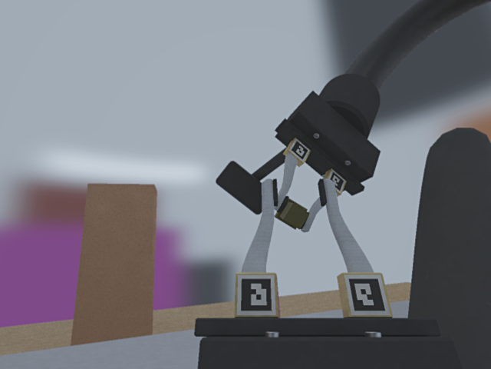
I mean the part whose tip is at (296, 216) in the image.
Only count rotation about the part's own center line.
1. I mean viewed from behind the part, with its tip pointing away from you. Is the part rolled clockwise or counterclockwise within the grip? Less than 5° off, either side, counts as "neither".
clockwise
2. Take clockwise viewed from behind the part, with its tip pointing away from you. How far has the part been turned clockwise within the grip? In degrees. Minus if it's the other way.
7.2
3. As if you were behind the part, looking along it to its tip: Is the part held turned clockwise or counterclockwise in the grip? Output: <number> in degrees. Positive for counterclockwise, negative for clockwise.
-7.2
